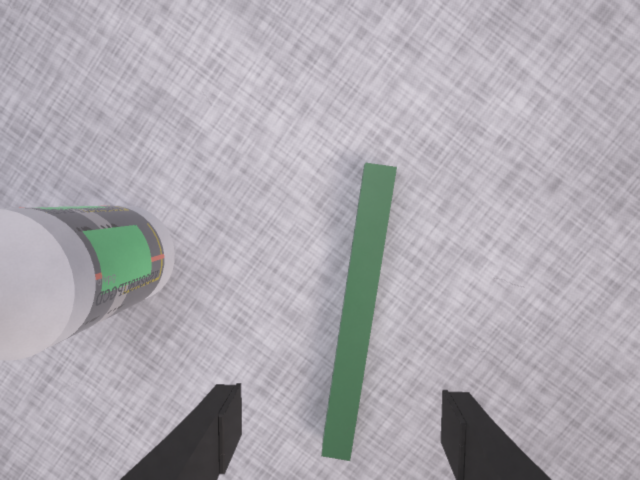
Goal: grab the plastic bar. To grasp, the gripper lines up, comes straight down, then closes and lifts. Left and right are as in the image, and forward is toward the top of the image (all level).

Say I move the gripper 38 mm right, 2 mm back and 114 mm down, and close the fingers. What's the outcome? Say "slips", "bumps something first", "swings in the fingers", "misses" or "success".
bumps something first

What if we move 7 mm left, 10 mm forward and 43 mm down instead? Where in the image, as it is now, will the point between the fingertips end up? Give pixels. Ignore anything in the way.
[322, 335]

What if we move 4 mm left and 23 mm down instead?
[330, 379]

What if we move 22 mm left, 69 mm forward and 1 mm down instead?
[267, 187]
